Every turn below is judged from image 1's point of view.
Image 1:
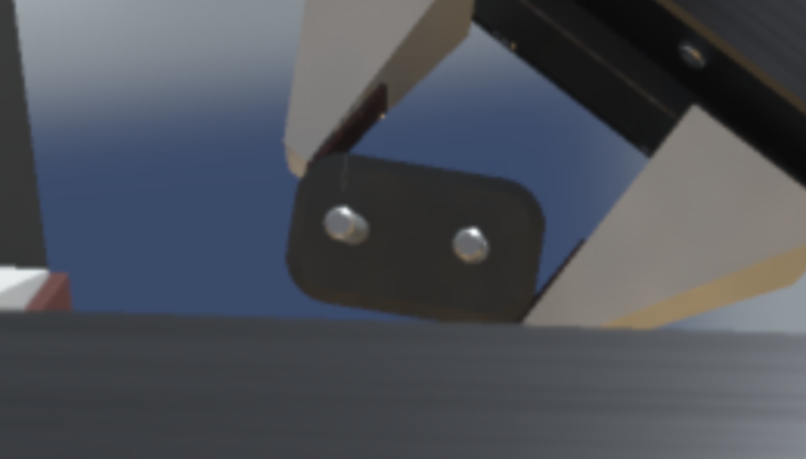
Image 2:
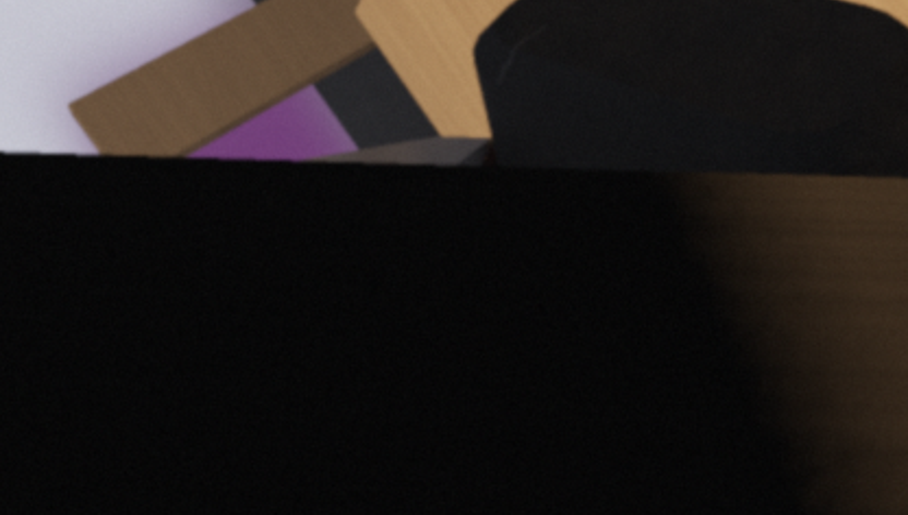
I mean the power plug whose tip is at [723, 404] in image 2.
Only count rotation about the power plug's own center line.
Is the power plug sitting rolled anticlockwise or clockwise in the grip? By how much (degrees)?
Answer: anticlockwise, 29.2 degrees
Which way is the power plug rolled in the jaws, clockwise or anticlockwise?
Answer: anticlockwise
